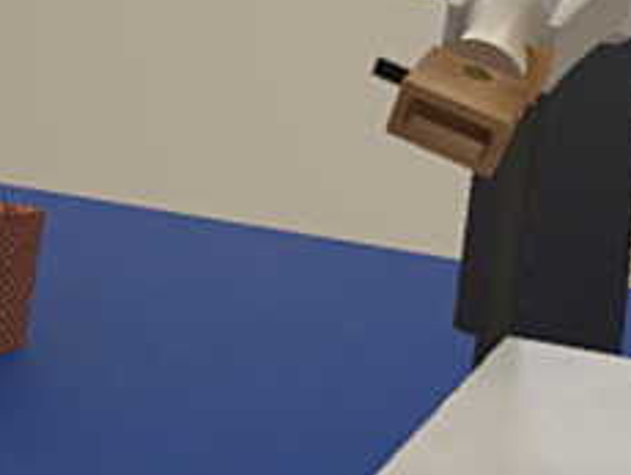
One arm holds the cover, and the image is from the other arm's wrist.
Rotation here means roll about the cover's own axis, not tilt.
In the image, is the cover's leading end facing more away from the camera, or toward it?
Toward
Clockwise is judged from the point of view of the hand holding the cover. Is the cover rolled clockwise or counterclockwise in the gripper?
Counterclockwise
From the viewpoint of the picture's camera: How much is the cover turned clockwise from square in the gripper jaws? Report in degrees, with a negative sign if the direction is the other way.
11.7
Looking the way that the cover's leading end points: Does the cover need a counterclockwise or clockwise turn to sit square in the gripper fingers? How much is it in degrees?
Clockwise, 11.7°
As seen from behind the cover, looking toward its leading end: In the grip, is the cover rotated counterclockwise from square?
Yes
